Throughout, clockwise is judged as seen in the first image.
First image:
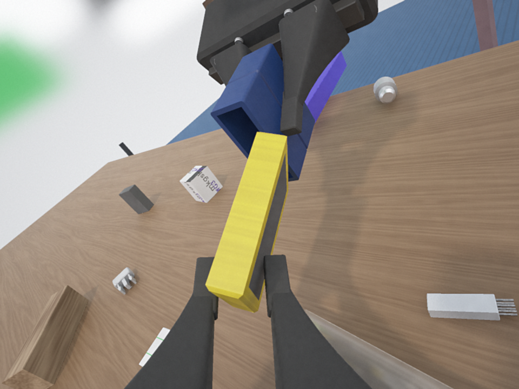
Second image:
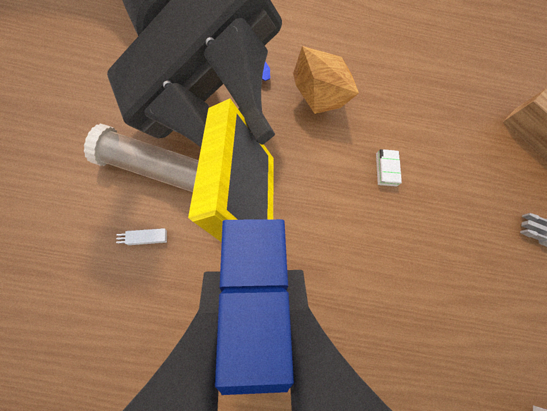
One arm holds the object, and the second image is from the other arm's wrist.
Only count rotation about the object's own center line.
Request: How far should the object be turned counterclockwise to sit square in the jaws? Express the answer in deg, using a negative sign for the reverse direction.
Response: -9

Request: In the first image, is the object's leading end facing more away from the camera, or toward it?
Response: Away

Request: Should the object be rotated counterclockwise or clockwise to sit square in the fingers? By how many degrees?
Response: Clockwise, 9°
